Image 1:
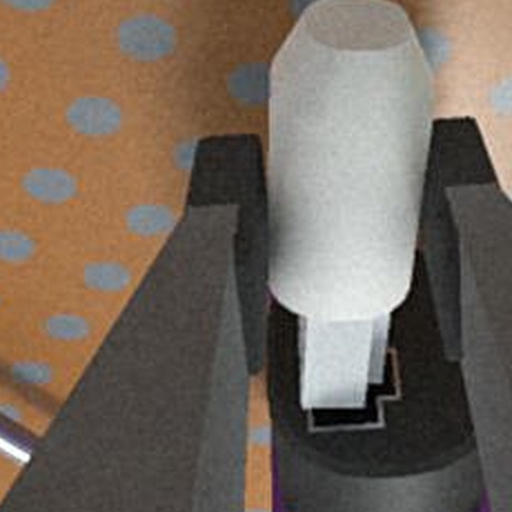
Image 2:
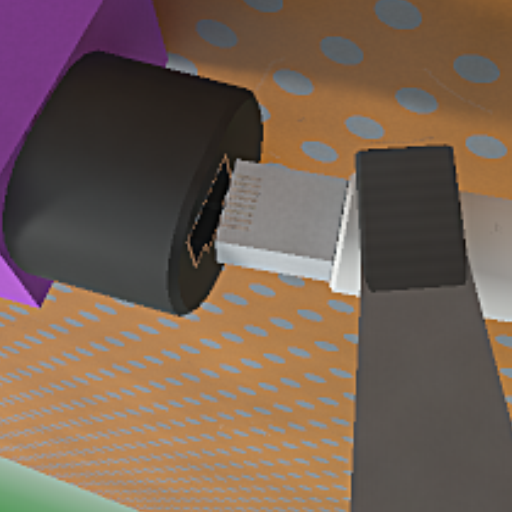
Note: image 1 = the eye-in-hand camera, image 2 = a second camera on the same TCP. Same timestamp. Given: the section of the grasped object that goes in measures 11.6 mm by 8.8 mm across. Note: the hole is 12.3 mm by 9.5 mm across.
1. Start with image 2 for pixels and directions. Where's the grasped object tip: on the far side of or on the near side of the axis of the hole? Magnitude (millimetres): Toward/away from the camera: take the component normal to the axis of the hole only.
1.3 mm to the near side

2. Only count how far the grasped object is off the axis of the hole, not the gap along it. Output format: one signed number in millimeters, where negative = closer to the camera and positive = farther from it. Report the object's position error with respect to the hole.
-1.3

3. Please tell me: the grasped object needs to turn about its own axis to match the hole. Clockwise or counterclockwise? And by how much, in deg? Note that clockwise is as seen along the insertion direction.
0°

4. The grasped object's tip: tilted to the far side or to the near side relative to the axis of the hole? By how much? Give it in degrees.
8° to the near side

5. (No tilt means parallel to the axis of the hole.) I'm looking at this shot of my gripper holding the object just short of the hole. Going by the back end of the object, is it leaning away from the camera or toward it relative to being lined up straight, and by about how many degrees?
Away from the camera, 8°
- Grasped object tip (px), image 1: (330, 366)
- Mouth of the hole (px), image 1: (342, 376)
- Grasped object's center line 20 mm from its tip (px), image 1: (340, 234)
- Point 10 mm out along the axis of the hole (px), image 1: (340, 326)
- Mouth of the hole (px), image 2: (210, 210)
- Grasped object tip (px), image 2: (225, 210)
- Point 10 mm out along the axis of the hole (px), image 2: (283, 230)
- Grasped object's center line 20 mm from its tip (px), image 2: (378, 237)
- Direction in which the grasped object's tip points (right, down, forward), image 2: [-0.98, -0.18, -0.05]
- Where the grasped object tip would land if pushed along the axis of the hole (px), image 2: (209, 205)
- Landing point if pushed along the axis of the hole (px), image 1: (330, 377)
